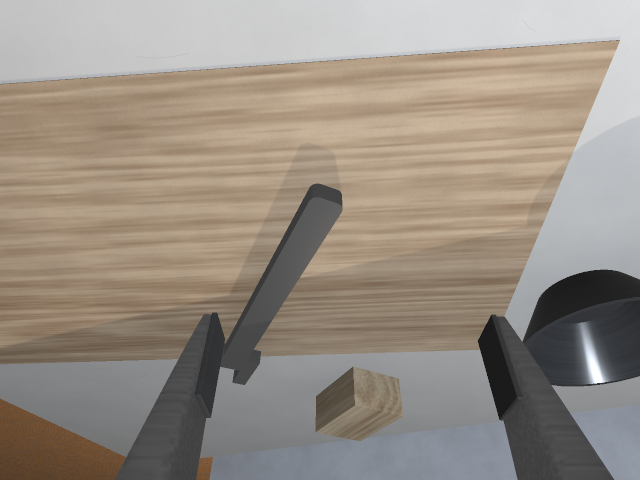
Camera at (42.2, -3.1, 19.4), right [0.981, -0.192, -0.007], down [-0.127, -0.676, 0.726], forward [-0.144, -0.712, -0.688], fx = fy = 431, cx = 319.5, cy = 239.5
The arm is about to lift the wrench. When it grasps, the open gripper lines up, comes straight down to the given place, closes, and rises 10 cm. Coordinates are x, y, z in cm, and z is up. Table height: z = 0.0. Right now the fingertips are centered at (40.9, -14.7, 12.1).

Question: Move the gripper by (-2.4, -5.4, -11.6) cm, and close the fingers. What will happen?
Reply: It swings in the fingers, since they grip too far from its center of mass.
